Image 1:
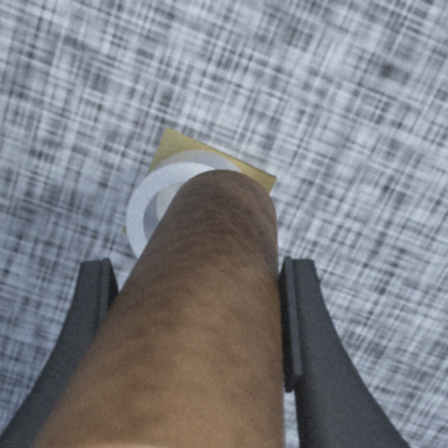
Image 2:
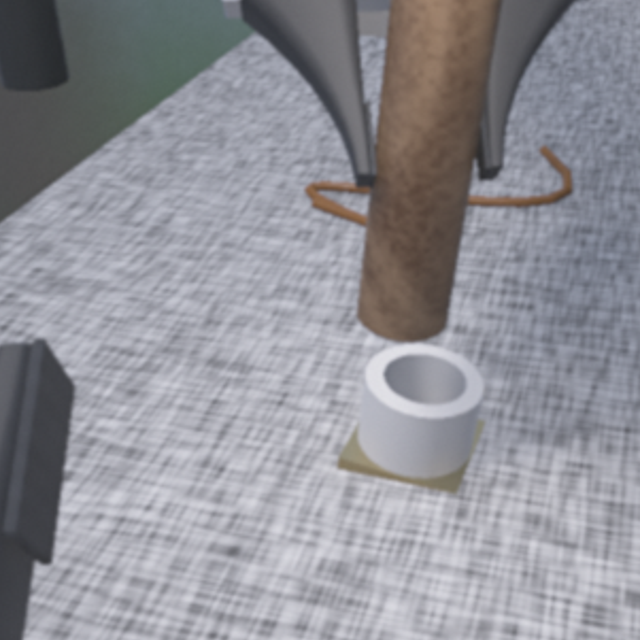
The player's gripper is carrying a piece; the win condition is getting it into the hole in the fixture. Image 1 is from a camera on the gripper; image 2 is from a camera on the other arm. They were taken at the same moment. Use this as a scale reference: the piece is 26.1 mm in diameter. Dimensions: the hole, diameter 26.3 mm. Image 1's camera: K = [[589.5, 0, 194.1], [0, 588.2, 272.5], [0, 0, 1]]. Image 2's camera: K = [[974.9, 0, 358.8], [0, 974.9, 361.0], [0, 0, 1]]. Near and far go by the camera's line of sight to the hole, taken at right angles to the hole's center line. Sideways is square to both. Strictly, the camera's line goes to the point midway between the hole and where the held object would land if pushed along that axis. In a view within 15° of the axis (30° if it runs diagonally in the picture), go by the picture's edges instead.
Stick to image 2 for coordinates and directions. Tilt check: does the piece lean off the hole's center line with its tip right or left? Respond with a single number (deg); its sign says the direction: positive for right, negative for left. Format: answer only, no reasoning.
0
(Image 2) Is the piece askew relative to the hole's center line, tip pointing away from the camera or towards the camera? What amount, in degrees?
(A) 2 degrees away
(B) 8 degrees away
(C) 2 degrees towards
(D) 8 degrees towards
C
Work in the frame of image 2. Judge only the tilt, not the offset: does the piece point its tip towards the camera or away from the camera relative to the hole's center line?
Towards
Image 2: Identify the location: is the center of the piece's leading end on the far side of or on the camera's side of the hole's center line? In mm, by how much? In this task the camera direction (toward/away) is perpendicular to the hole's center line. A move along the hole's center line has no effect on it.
Camera's side, 11.6 mm
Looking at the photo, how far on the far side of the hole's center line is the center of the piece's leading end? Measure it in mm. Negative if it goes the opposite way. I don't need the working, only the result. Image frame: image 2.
-11.6
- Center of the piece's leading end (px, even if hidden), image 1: [222, 221]
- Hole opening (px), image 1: [187, 226]
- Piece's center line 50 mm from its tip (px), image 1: [199, 312]
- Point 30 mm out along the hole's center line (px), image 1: [171, 258]
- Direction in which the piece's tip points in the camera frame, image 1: [0.12, -0.38, 0.92]
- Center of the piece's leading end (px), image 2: [401, 321]
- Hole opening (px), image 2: [425, 378]
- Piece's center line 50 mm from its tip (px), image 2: [424, 155]
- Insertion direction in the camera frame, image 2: [-0.10, 0.80, 0.59]
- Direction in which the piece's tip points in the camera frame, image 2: [-0.10, 0.83, 0.55]
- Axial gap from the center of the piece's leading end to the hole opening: 27.1 mm
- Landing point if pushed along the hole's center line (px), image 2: [390, 395]
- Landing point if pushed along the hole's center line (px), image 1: [229, 196]
